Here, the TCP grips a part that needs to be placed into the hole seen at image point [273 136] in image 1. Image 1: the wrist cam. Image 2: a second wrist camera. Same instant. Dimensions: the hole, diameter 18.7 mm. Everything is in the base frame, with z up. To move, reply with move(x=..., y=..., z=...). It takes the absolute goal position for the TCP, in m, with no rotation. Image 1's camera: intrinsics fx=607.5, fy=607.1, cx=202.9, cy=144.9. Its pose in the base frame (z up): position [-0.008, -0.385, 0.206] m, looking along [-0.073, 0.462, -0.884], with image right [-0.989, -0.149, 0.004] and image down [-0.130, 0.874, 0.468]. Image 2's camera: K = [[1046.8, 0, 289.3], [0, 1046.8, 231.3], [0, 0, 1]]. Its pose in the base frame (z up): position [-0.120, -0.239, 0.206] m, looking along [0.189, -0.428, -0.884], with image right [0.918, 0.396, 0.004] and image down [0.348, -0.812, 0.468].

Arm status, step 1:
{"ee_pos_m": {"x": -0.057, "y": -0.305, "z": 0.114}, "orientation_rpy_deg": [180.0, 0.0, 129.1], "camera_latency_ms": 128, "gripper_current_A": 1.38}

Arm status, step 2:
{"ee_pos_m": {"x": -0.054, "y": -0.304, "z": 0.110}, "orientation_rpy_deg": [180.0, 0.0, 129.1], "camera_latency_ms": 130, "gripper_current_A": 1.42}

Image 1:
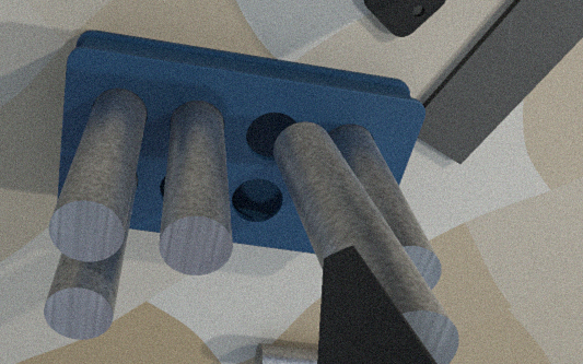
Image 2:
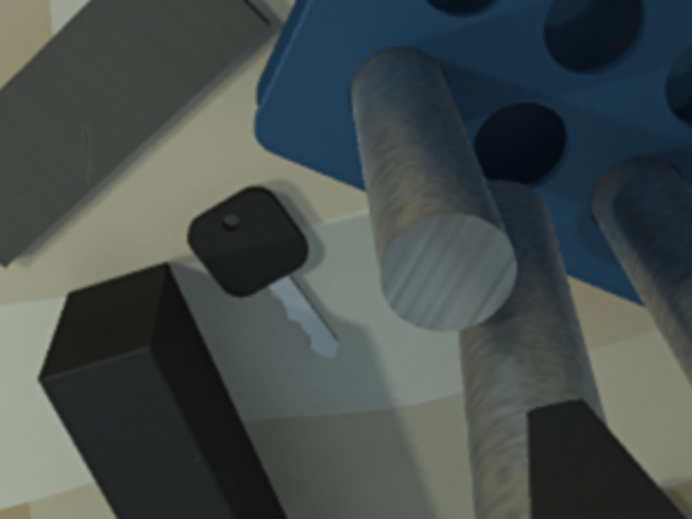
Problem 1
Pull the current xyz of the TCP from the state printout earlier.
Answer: {"x": -0.054, "y": -0.304, "z": 0.110}
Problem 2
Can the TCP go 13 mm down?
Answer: move(x=-0.054, y=-0.304, z=0.097)
